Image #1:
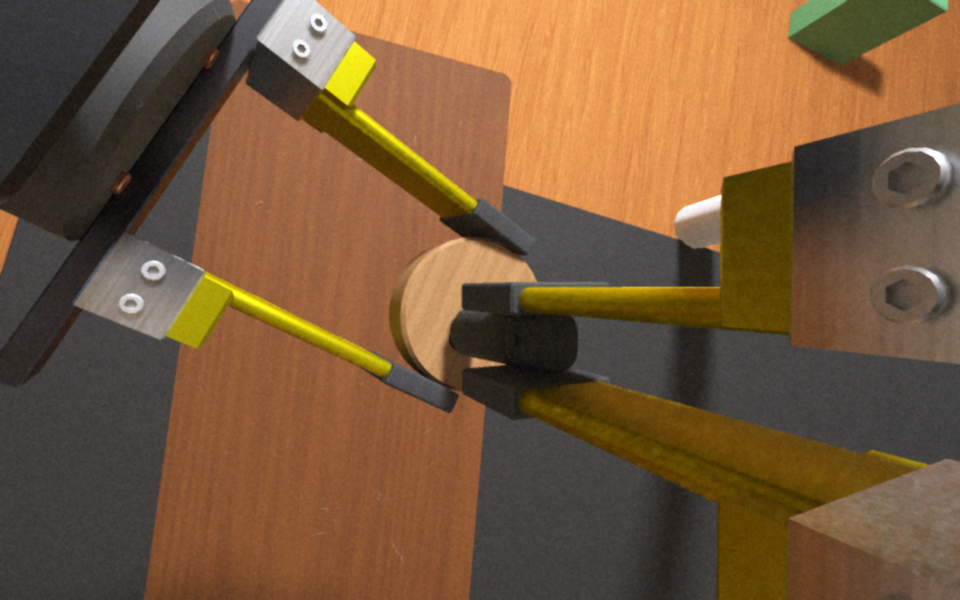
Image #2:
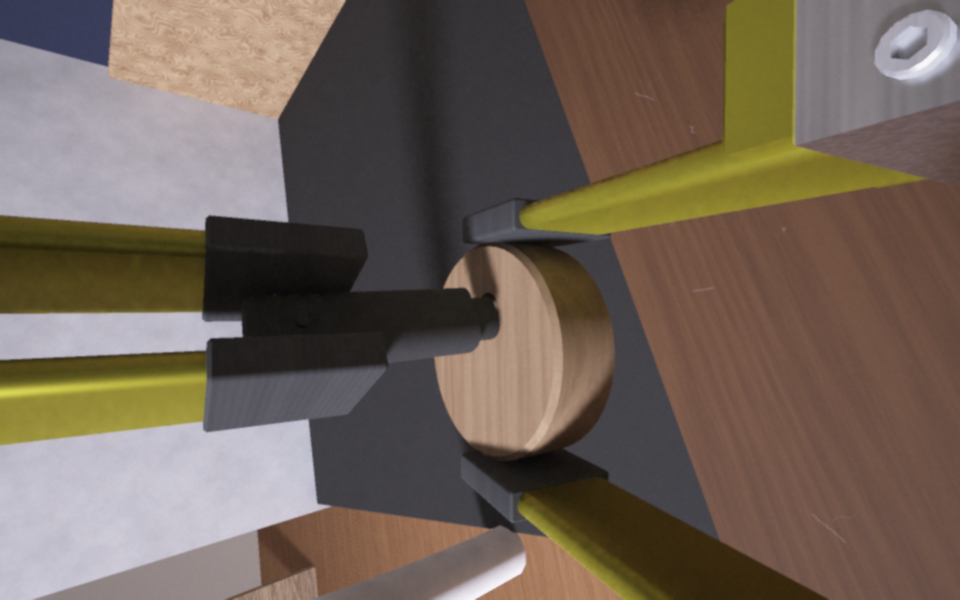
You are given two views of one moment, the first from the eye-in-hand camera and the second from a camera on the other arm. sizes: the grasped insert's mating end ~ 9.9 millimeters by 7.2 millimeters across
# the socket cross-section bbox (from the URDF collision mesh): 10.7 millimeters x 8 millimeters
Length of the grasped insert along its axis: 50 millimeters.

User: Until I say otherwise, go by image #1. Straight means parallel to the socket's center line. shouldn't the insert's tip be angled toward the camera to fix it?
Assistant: no
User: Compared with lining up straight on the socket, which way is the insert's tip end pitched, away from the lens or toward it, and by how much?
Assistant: Toward the lens, 3°
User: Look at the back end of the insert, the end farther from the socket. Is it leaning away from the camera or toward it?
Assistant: Away
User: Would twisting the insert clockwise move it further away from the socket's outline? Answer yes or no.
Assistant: No
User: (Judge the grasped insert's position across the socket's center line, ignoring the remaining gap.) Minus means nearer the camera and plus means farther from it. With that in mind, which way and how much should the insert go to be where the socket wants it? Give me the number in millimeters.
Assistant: +1.1 mm
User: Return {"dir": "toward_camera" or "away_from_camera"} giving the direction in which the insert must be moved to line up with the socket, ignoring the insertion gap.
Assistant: {"dir": "away_from_camera"}
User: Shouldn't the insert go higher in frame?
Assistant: No
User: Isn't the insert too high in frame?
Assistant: Yes
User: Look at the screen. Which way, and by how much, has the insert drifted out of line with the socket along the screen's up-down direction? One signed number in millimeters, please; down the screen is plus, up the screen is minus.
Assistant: -0.8 mm
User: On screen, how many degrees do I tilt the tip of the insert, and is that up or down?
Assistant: 2°, up
